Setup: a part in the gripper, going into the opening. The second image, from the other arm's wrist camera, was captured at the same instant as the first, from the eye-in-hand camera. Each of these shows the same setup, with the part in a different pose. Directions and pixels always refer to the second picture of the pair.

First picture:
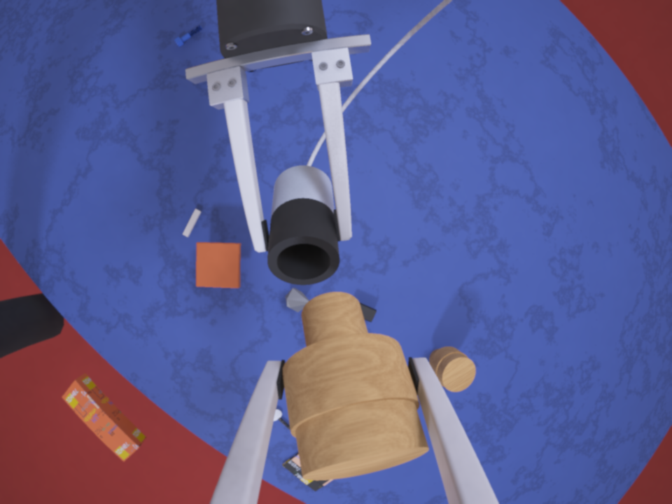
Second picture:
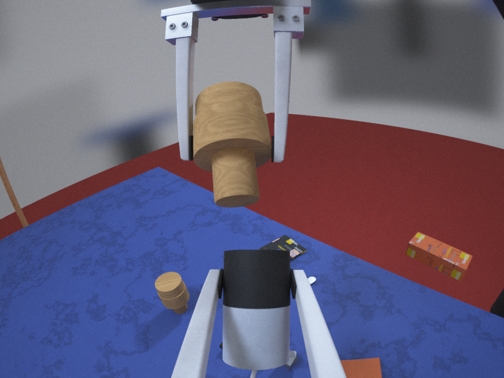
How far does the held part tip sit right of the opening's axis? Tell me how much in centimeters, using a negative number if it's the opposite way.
-1.1

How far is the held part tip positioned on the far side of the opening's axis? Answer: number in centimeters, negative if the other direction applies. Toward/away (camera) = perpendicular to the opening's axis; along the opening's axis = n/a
0.1

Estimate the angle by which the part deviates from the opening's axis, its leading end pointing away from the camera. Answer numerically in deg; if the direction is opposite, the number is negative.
-1

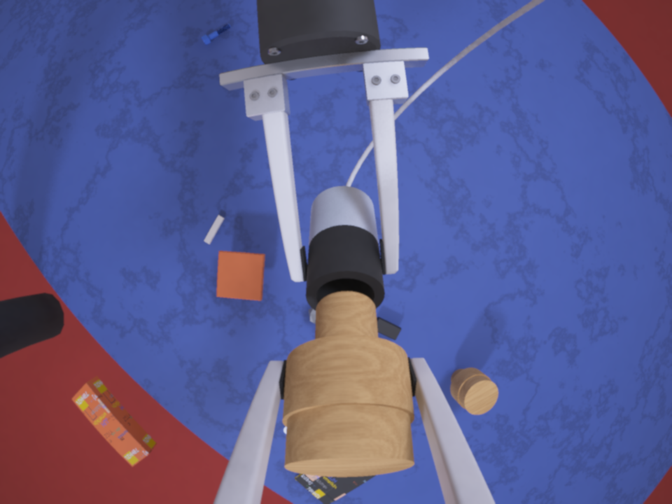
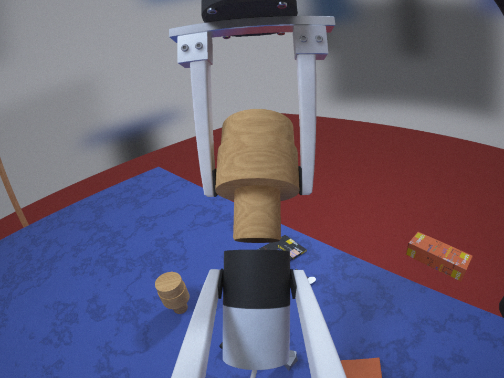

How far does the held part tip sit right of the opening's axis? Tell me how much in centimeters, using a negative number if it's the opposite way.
0.0

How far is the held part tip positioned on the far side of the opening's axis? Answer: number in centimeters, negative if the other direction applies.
0.0

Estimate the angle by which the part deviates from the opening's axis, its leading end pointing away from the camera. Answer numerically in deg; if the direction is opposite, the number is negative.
0

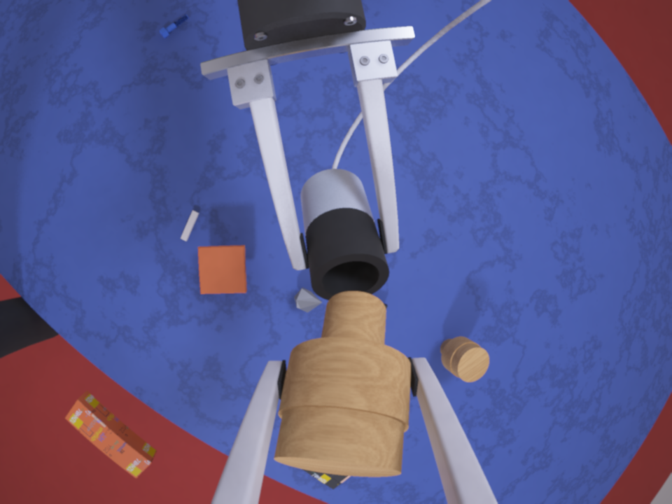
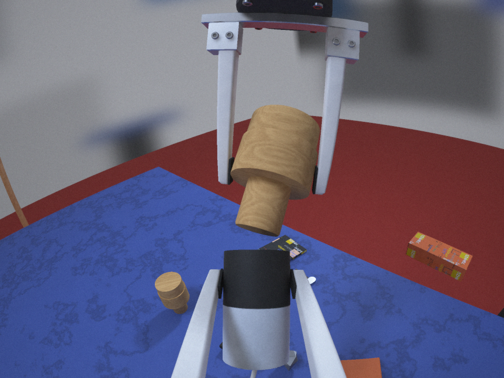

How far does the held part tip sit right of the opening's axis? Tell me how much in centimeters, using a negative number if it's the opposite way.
0.0

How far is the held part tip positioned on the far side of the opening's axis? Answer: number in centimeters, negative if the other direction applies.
0.3

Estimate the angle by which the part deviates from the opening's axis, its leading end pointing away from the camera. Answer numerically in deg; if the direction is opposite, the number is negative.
2

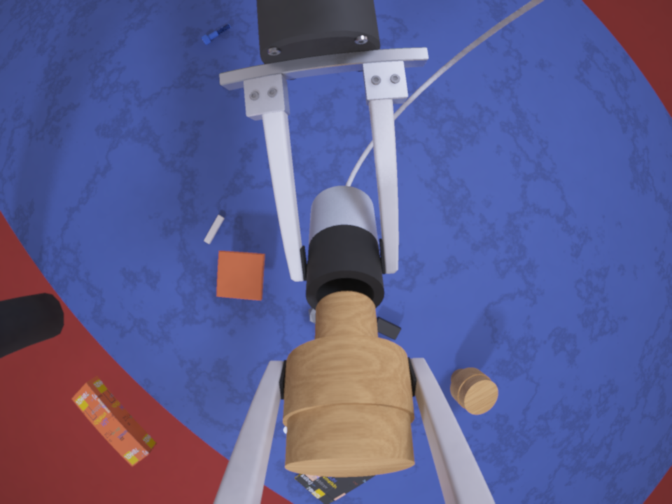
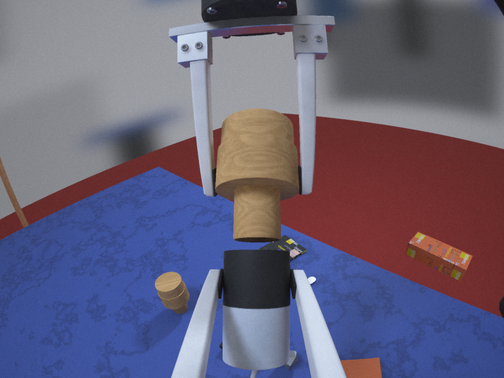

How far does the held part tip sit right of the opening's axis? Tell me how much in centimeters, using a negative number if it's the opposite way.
0.0

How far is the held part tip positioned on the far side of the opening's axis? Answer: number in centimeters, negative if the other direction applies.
0.0

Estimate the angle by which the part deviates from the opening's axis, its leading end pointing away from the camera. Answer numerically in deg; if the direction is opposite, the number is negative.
0

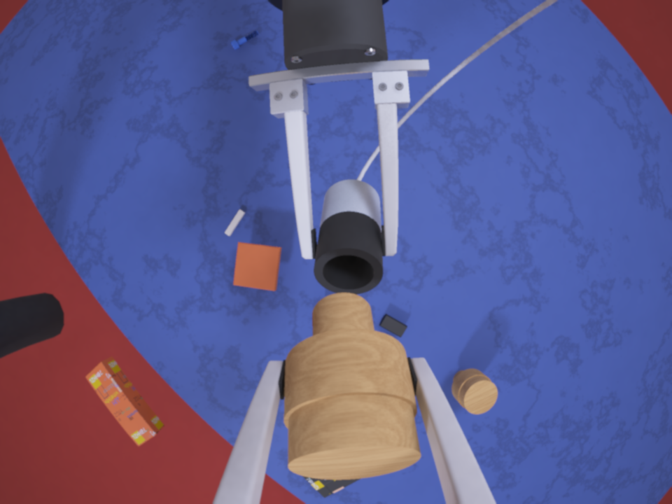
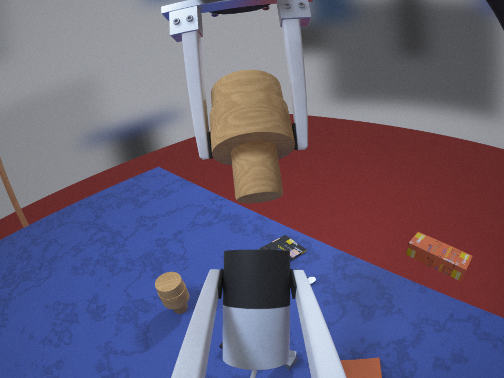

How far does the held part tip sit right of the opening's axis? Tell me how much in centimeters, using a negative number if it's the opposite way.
0.1

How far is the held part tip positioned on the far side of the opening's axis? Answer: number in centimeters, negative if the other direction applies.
-0.6

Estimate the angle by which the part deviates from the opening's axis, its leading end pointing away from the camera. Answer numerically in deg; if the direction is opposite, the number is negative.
3

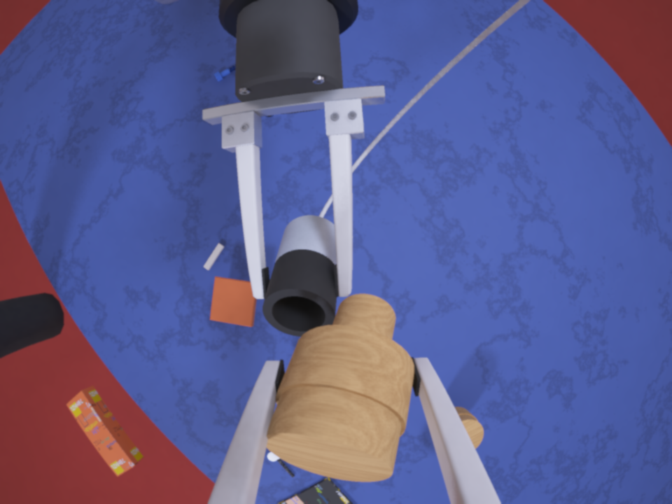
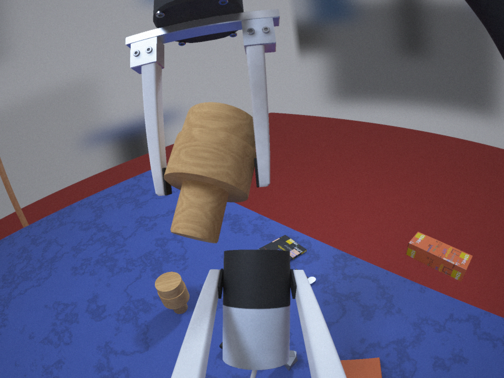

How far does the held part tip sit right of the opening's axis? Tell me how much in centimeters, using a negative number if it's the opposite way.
-3.2

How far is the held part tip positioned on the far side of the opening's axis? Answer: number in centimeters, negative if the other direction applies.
-0.3

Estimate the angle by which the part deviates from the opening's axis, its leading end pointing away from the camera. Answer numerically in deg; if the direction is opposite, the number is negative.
2
